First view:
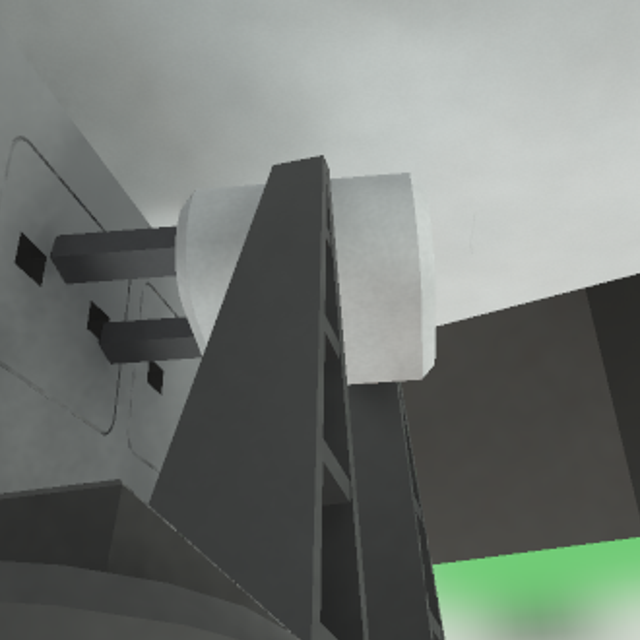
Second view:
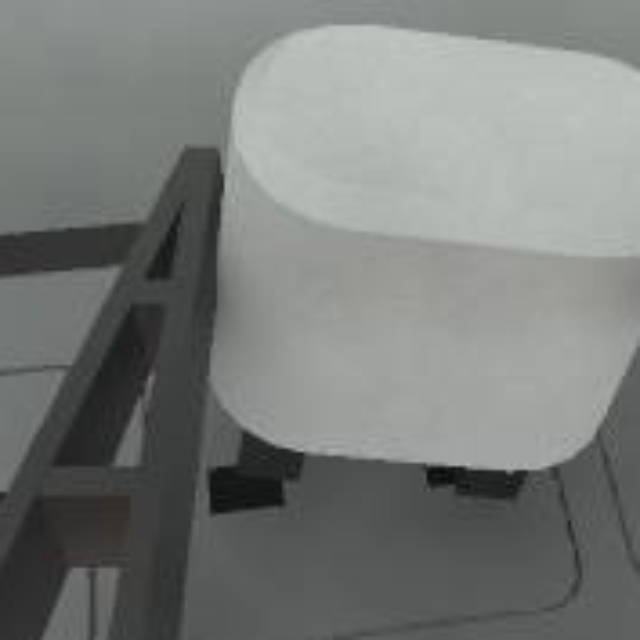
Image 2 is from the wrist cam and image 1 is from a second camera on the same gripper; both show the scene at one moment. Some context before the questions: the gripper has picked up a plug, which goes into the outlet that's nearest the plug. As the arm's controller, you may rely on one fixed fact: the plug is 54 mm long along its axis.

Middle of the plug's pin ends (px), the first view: [82, 304]
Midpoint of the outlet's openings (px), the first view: [67, 293]
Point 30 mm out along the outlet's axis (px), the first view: [256, 269]
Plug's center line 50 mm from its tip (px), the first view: [405, 280]
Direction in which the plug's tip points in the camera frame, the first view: [-1.00, 0.08, 0.04]
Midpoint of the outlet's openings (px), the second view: [354, 473]
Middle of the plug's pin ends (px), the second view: [377, 472]
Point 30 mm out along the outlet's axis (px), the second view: [364, 305]
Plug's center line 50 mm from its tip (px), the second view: [471, 148]
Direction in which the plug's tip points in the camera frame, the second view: [-0.18, 0.69, 0.71]
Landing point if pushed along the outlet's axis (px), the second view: [377, 480]
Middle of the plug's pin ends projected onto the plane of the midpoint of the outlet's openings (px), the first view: [73, 306]

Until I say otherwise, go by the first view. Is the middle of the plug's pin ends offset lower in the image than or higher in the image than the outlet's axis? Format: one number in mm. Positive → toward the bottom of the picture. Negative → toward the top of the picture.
2.0

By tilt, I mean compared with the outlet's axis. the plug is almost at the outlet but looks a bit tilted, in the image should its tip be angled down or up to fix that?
its tip should be angled down.

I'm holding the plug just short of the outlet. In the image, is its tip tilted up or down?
Up

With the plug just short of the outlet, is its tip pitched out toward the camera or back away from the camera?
Out toward the camera

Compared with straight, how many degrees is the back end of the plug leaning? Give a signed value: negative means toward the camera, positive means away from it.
+5°

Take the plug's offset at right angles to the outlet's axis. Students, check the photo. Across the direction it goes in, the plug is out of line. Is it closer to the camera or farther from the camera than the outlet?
Farther

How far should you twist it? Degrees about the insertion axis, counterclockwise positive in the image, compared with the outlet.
+10

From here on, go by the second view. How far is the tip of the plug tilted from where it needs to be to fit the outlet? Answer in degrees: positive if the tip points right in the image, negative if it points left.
-6°

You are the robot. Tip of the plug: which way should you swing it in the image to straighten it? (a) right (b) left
a
